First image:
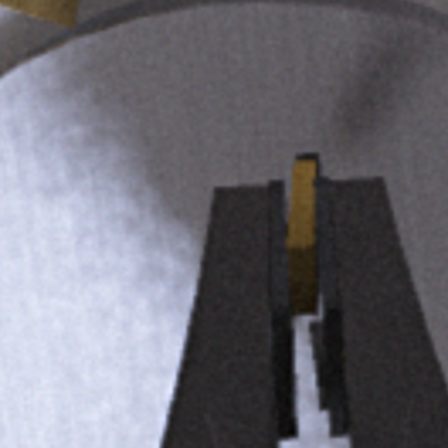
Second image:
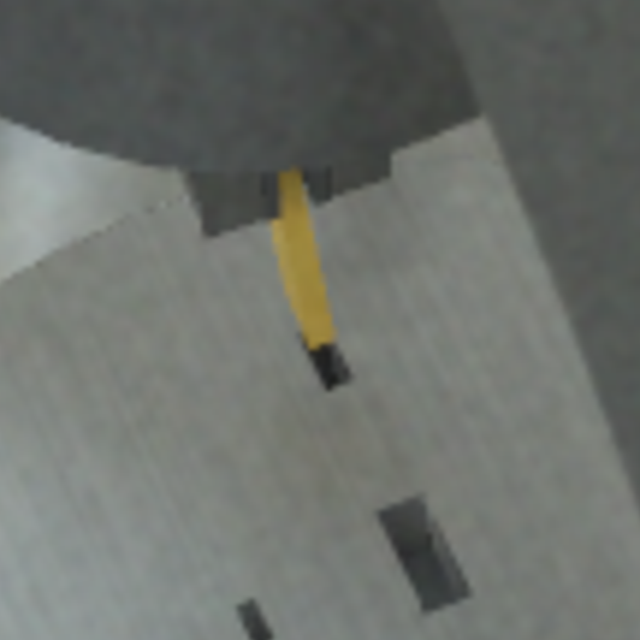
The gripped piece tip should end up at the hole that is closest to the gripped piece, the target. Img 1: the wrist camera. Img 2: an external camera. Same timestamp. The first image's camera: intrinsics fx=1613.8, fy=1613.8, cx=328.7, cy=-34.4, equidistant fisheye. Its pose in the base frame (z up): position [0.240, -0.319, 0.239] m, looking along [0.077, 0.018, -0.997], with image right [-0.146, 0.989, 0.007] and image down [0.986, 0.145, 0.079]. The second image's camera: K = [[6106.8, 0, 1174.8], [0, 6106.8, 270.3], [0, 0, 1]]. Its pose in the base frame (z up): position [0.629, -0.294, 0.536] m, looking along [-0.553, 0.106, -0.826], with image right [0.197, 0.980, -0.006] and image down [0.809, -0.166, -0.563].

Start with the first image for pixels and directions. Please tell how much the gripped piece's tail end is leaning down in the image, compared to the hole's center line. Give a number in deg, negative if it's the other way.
0
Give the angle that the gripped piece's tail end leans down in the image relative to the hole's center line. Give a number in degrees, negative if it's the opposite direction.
0
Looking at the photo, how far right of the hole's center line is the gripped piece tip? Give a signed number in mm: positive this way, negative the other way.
-1
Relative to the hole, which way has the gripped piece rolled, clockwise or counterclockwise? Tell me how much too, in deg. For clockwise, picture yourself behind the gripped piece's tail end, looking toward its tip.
Clockwise, 3°
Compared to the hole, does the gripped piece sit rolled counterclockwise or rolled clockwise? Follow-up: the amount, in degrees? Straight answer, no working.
Clockwise, 3°
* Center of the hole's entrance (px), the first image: (310, 181)
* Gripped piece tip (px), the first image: (306, 189)
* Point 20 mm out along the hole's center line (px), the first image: (309, 217)
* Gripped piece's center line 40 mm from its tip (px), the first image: (303, 273)
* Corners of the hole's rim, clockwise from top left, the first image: (295, 154), (318, 151), (325, 208), (302, 211)
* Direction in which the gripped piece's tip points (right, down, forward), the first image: [-0.01, -0.08, 1.00]
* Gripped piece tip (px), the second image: (310, 315)
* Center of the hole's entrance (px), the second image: (325, 357)
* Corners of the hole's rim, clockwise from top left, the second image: (297, 333), (325, 322), (354, 380), (326, 391)
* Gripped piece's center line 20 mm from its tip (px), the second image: (284, 198)
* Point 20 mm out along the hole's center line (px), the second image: (300, 242)
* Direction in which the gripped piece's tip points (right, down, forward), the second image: [0.01, 0.56, 0.83]
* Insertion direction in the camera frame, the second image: [0.01, 0.56, 0.83]
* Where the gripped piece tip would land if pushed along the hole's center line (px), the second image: (319, 354)
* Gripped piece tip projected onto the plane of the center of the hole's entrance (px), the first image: (306, 178)
